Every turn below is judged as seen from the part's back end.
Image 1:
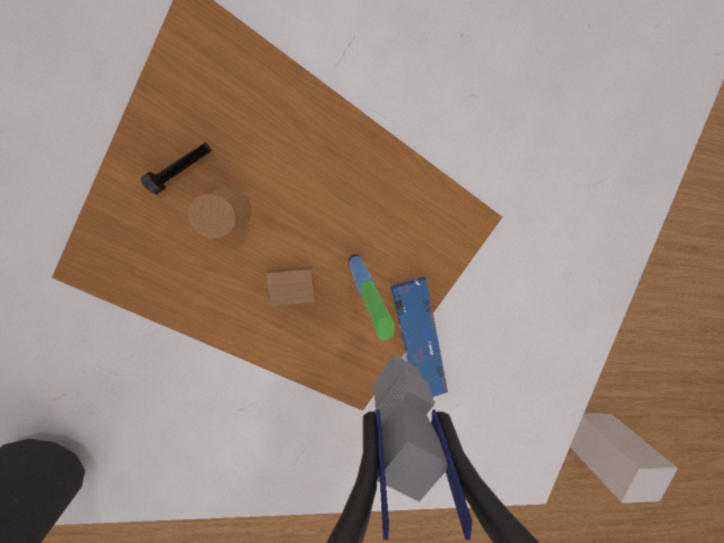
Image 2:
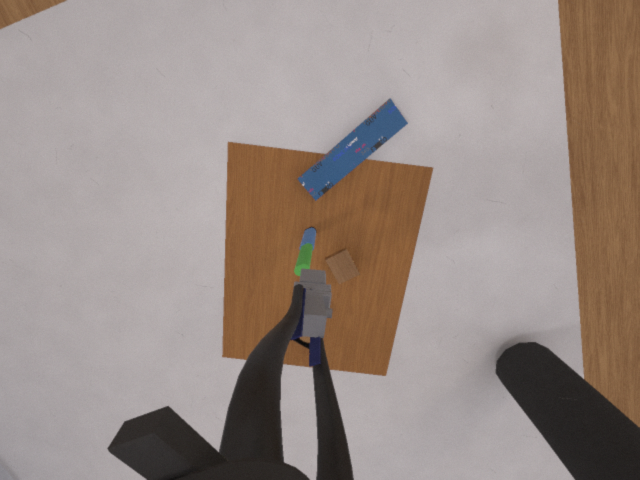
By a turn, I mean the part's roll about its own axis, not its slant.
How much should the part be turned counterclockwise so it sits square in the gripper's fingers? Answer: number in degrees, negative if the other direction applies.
31.9
